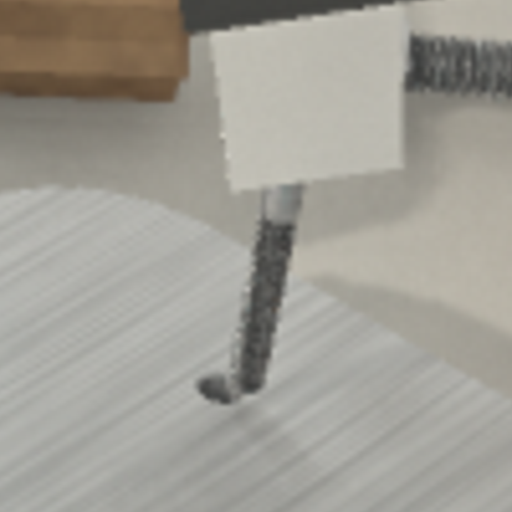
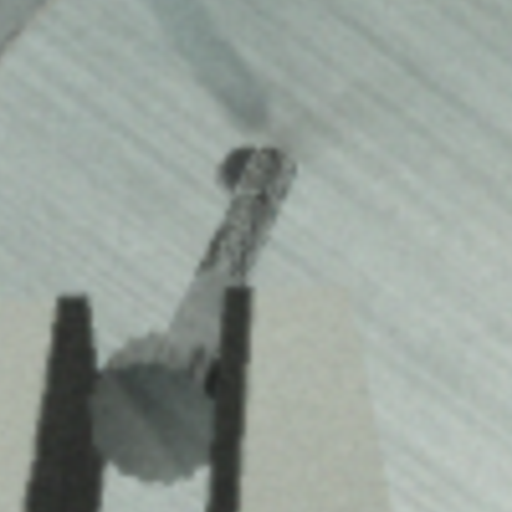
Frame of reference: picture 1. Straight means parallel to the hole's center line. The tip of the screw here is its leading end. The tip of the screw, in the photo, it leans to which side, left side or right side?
right
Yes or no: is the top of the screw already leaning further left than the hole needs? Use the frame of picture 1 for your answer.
yes
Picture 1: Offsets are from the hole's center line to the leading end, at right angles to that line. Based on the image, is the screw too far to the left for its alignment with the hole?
No
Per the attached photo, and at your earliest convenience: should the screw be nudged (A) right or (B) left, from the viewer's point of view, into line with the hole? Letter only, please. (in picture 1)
B
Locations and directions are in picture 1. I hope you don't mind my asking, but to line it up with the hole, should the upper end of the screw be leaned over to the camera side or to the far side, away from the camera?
Camera side
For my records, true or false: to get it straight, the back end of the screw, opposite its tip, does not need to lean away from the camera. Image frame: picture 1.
True
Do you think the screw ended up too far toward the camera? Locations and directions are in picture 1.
Yes
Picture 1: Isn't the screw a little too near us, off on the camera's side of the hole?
Yes
